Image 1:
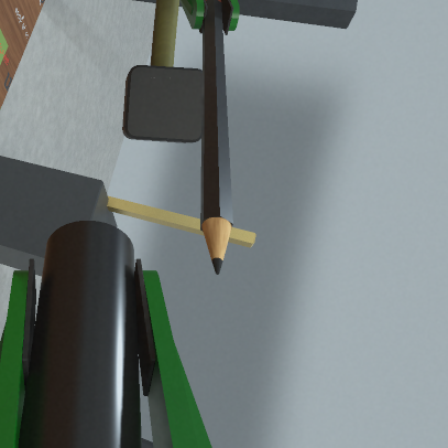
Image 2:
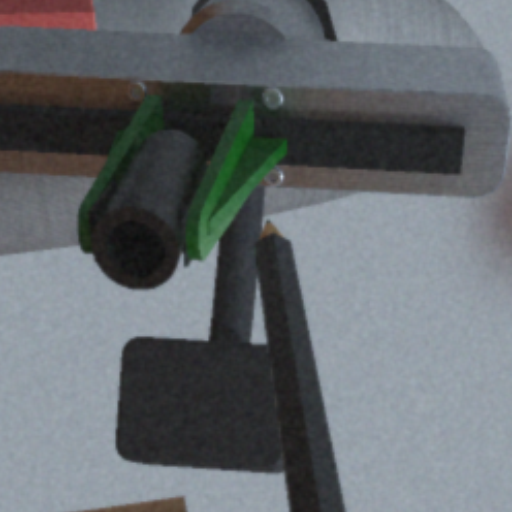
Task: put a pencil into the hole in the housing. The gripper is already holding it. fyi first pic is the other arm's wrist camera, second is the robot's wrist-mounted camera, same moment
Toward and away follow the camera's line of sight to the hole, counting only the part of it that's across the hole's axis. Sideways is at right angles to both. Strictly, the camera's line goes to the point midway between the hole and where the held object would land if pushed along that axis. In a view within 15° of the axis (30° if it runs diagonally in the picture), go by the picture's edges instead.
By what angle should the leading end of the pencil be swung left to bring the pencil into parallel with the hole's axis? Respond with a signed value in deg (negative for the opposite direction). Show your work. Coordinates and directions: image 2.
Leading end at (268, 221)
50 mm back along its center line: (293, 371)
If it were straight, that would be at (245, 354)
The difference has a component of 50.8 px right
At about 7.09 px/mm, that's 50.8 / 7.09 = 7.2 mm
Its back end leans asin(7.2 / 50) = 8° that way, so its leading end points left
Final answer: -8
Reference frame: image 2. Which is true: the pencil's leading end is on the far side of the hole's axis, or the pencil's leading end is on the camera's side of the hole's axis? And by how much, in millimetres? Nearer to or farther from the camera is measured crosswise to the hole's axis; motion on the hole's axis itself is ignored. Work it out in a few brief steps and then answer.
Image 2: leading end at (268, 221), hole at (135, 249)
Image 1: leading end at (217, 273), hole at (89, 251)
Let g be the gap along the axis, d the offset away from image 2's camera, and s the offset to the right in image 2
s ≈ 21.4 mm
In image 2 it looks -15.2 mm out along the axis: 0.43 g + 0.9 d - 0.12 s = -15.2
In image 1 it looks -2.6 mm out along the axis: 0.75 g + 0.62 d + 0.23 s = -2.6
Solving: g = 2.6 mm, d = -15.3 mm
Final answer: camera's side, 15.3 mm
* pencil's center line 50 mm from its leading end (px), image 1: (214, 122)
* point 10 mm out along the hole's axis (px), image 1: (91, 214)
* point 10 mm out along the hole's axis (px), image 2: (125, 271)
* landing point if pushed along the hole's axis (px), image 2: (269, 215)
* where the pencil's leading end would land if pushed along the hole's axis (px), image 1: (219, 284)
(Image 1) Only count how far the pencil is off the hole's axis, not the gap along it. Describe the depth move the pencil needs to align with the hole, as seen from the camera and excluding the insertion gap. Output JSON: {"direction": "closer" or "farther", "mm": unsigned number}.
{"direction": "closer", "mm": 11.2}
